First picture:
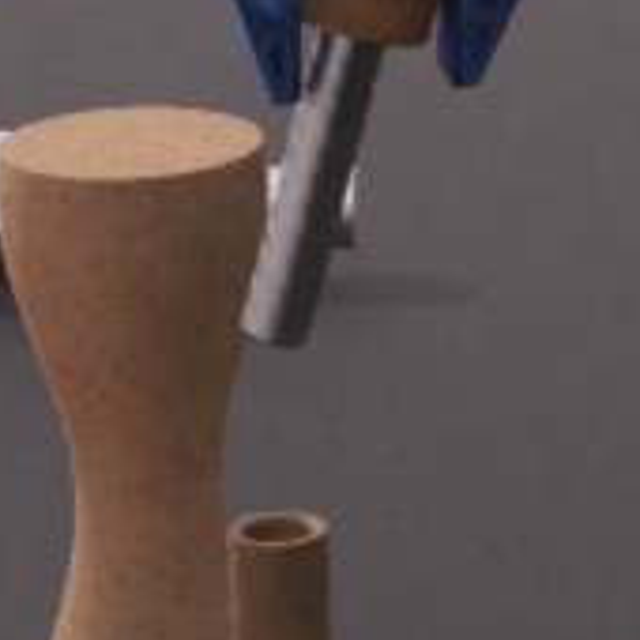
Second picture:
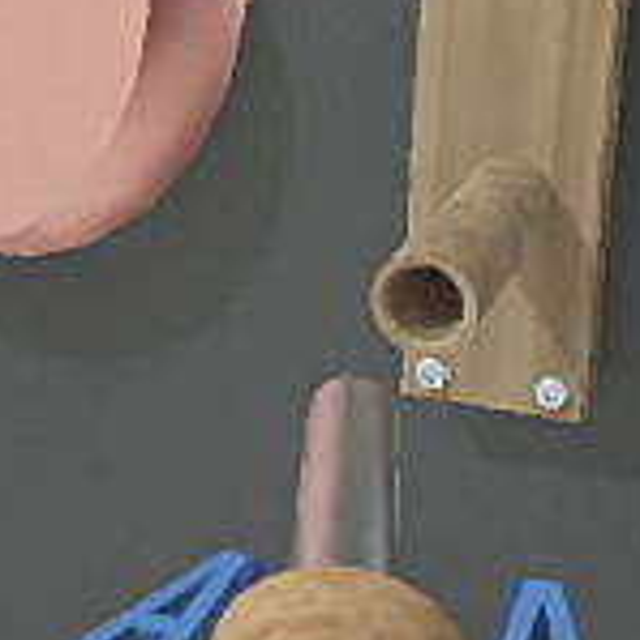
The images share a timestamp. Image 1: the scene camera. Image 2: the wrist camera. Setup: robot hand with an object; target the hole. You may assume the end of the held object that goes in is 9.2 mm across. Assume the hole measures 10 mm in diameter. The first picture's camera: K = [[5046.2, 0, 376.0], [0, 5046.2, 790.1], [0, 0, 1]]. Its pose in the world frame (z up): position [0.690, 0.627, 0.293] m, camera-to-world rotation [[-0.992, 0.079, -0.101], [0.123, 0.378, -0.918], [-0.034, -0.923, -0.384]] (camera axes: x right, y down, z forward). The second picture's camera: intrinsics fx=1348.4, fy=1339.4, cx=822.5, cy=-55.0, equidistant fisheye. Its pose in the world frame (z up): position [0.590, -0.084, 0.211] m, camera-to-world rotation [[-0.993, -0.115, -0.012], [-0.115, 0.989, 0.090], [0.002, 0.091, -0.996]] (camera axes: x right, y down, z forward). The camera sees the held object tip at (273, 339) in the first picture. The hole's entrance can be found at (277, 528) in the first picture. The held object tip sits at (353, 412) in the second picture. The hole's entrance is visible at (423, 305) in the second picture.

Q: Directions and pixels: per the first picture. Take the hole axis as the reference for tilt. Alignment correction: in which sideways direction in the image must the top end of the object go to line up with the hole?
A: Left

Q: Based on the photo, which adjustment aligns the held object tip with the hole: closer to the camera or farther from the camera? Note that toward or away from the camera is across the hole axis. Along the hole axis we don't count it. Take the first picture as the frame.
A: farther

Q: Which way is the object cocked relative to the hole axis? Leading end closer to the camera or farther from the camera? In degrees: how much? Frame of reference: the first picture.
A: closer, 1°

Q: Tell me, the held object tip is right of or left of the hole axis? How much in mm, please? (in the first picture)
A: right, 0.5 mm
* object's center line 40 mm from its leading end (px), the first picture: (347, 54)
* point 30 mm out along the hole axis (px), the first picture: (268, 318)
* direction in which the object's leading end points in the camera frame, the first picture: [-0.25, 0.91, 0.34]
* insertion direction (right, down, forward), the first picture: [0.03, 0.92, 0.38]
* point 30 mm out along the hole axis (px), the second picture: (343, 405)
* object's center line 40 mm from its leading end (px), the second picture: (342, 637)
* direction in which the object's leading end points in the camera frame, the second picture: [-0.29, -0.12, 0.95]
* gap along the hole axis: 27.6 mm
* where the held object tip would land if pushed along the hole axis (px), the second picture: (425, 319)
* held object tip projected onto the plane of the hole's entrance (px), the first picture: (281, 532)

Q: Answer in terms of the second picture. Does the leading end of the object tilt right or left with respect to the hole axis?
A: left

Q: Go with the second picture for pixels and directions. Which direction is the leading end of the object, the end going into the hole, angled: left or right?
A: left

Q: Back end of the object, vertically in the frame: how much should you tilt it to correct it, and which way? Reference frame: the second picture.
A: 2°, up
